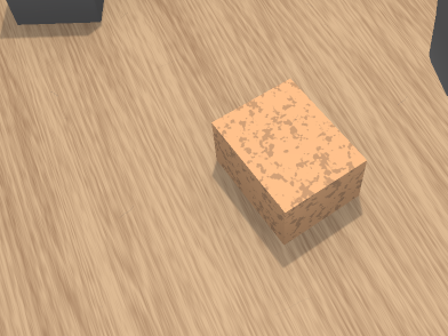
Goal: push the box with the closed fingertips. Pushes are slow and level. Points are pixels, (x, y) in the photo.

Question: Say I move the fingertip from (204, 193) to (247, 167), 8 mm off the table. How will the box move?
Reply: It slides, and turns clockwise by about 15° (seen from above).
